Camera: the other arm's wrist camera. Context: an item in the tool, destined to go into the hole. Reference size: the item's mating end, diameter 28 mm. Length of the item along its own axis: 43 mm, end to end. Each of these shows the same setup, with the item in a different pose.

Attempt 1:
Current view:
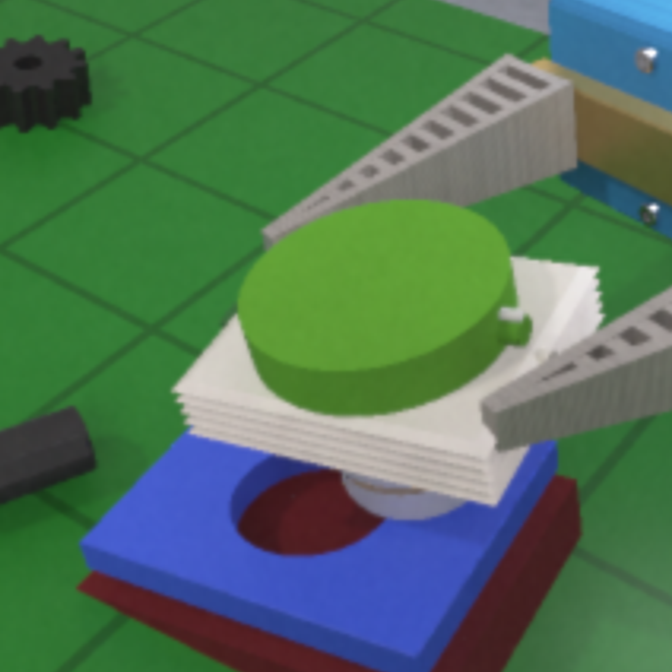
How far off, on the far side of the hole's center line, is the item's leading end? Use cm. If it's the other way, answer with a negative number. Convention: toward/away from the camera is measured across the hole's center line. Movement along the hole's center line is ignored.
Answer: 0.06

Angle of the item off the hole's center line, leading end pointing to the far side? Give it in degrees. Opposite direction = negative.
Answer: 3

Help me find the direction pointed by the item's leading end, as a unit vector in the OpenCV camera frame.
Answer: [0.24, 0.78, 0.58]

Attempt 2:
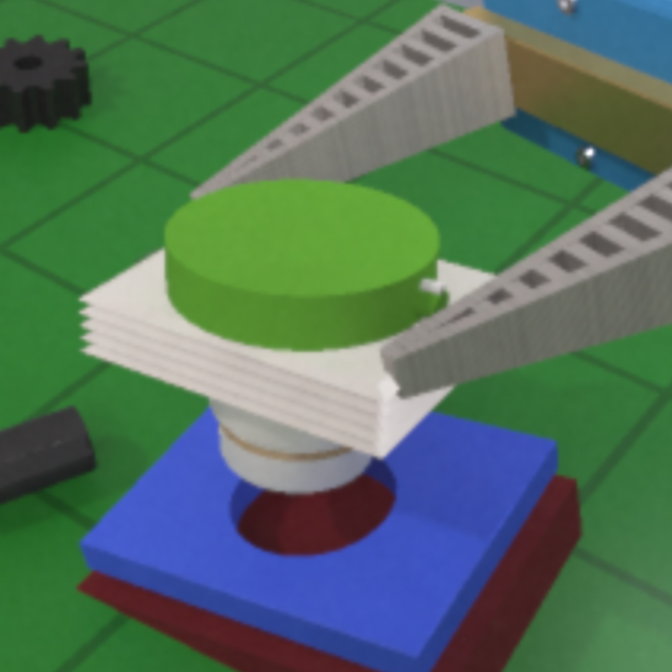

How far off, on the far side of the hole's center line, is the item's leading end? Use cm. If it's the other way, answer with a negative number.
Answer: 0.23

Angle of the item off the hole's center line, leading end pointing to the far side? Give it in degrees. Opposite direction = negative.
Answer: -4

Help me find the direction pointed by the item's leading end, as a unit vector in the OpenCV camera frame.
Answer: [-0.02, 0.88, 0.47]

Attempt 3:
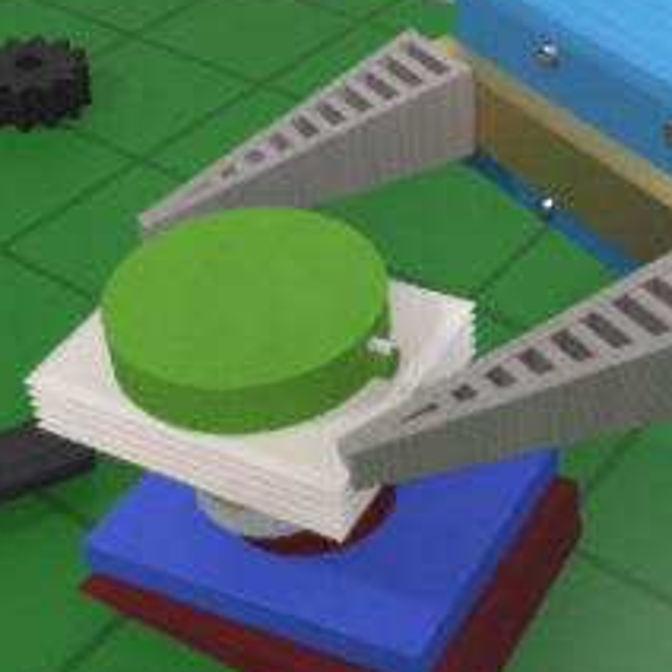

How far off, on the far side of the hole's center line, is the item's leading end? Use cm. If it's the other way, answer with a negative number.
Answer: -0.34

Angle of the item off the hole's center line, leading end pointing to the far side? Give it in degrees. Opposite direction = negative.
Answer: 6

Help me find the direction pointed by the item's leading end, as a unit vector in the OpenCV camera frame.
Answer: [0.10, 0.77, 0.63]

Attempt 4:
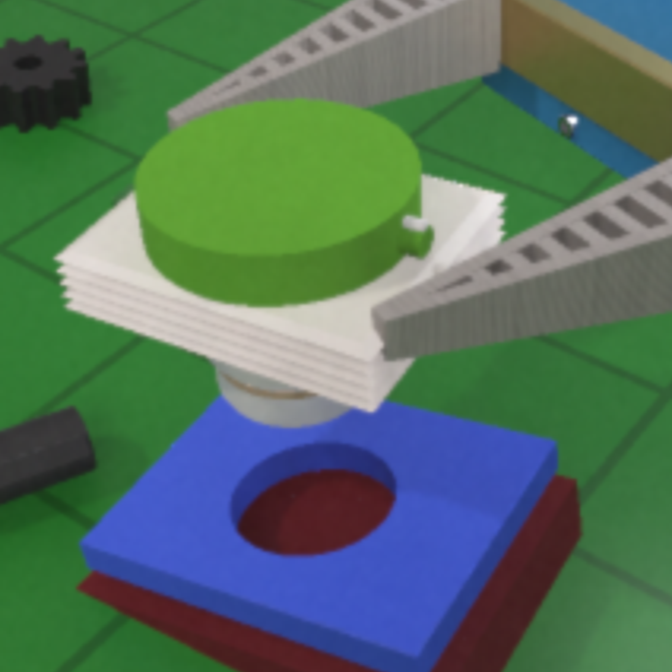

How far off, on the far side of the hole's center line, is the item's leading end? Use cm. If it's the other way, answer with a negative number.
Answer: 0.61

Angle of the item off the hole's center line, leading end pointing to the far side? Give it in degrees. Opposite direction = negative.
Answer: 6

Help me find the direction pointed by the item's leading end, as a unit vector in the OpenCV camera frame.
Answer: [0.07, 0.78, 0.62]

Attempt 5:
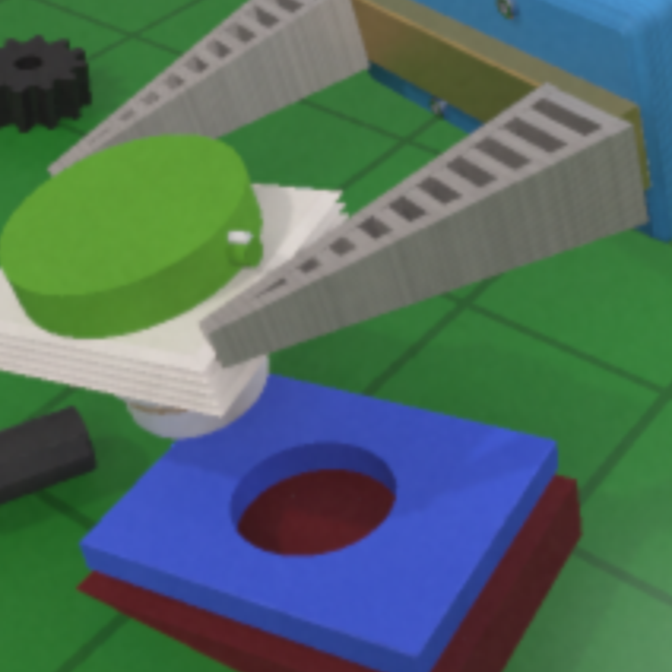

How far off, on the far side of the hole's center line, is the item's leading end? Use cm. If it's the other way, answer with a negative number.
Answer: 2.34

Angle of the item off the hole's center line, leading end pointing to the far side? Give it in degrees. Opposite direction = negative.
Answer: 4

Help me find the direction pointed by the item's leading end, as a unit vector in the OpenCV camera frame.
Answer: [0.28, 0.75, 0.60]

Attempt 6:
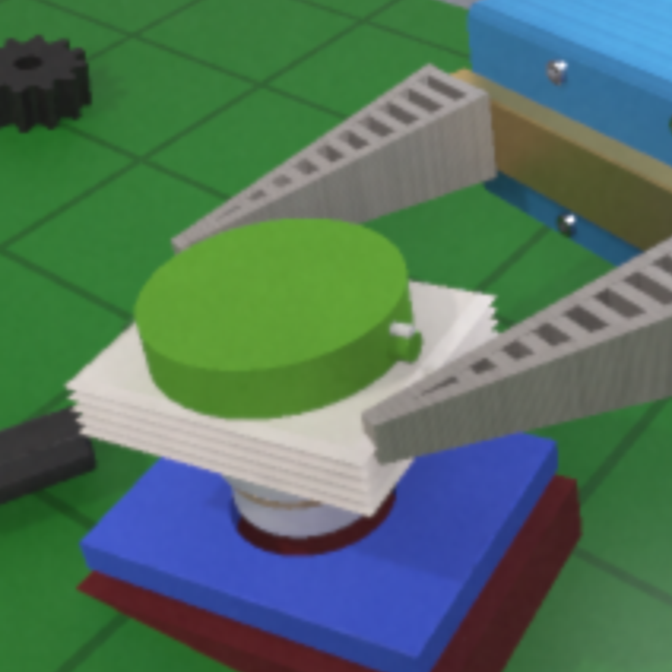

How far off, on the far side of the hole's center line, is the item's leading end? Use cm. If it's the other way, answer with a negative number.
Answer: 0.00

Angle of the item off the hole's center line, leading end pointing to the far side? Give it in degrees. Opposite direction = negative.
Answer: 0

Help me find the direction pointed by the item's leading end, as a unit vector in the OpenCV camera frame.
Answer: [0.16, 0.83, 0.54]

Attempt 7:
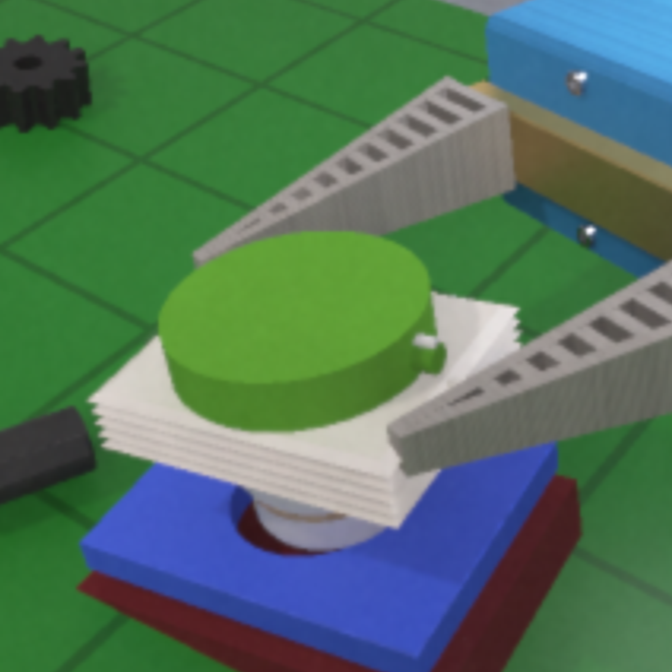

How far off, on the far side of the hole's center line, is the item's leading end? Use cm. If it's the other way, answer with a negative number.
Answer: -0.21

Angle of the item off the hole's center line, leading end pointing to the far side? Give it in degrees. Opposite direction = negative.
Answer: -1

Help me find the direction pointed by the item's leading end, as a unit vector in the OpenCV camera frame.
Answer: [0.17, 0.83, 0.53]
